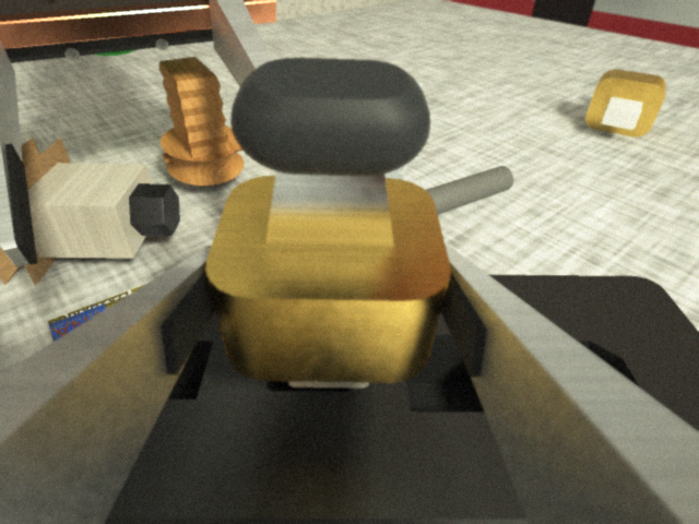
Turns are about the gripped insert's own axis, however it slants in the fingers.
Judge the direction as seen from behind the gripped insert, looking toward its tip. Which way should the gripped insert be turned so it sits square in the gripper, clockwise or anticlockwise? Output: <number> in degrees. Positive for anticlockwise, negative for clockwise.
0
